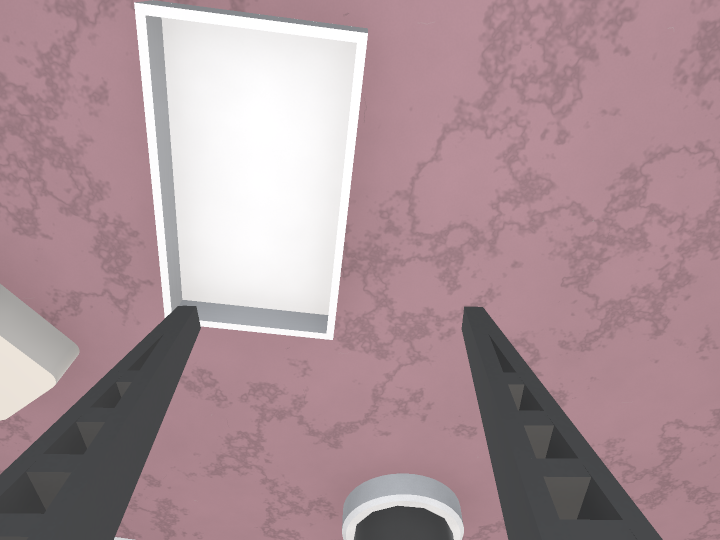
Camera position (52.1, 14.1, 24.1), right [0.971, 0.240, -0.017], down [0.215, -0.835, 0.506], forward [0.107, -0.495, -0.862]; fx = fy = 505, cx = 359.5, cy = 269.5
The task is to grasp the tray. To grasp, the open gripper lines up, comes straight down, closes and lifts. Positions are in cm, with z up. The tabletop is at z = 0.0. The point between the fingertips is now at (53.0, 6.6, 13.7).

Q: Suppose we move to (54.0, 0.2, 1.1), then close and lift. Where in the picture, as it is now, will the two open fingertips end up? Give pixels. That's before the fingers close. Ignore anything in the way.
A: (278, 277) and (403, 277)

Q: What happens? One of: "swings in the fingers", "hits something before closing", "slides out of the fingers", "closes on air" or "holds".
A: holds

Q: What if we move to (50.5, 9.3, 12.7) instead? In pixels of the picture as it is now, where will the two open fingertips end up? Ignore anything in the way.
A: (117, 184) and (396, 183)

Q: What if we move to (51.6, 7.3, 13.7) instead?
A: (145, 283) and (419, 283)

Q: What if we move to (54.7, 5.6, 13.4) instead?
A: (262, 354) and (509, 355)

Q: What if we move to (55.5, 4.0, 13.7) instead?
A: (281, 406) and (517, 408)
